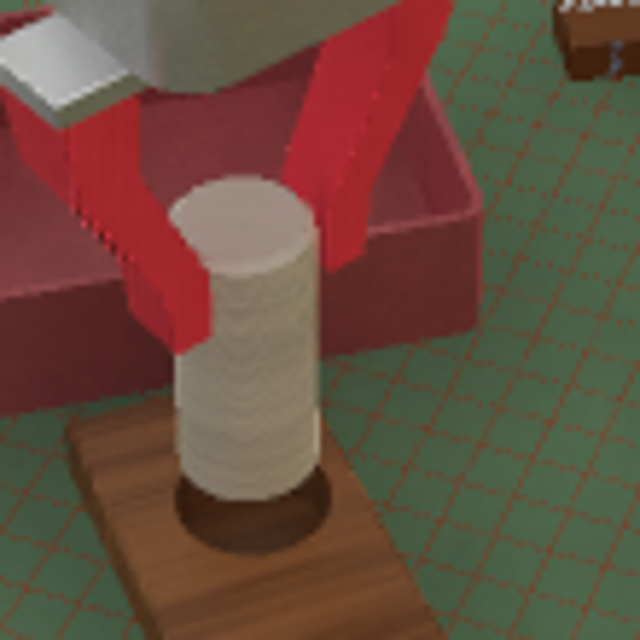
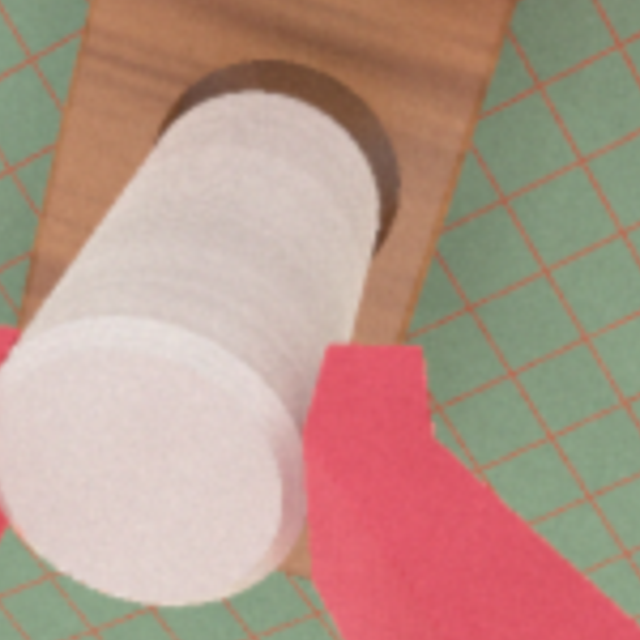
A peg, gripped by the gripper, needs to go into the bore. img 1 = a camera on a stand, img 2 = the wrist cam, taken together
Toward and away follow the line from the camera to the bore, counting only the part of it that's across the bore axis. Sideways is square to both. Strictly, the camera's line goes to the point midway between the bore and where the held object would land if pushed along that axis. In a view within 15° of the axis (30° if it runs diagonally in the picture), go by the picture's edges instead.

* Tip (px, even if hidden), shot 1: [249, 457]
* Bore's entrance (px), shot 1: [253, 497]
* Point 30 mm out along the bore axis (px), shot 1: [249, 392]
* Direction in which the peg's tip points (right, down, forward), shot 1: [-0.01, 0.77, 0.63]
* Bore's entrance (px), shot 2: [274, 181]
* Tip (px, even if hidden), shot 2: [263, 199]
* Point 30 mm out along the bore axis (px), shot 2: [230, 276]
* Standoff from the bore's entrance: 10.2 mm
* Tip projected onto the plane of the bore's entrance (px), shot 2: [277, 170]
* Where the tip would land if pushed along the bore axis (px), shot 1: [250, 492]
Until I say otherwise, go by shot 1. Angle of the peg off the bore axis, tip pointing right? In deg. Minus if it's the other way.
-0.1
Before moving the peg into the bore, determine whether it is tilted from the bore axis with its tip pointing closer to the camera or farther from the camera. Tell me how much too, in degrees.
0.1° farther
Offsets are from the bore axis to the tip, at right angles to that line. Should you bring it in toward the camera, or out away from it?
In toward the camera
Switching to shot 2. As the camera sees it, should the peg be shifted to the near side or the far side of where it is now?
the far side
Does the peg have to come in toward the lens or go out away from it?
out
